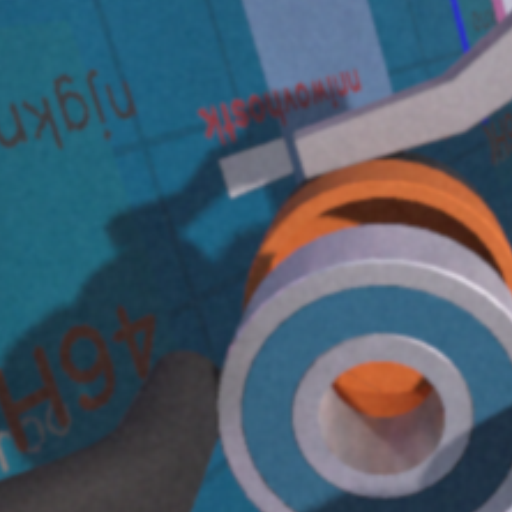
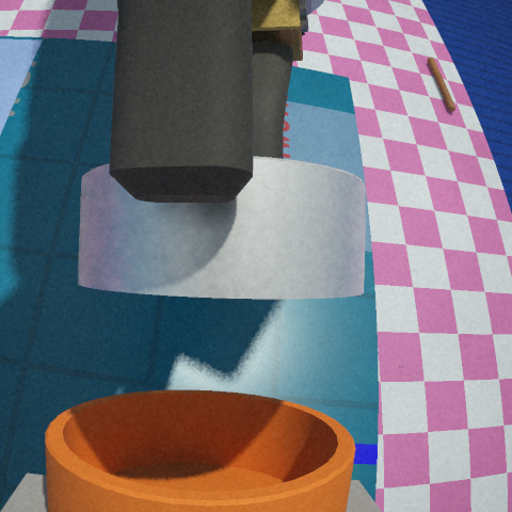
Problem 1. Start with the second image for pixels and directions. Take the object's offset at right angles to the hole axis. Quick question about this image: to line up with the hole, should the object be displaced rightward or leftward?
It should be displaced leftward.
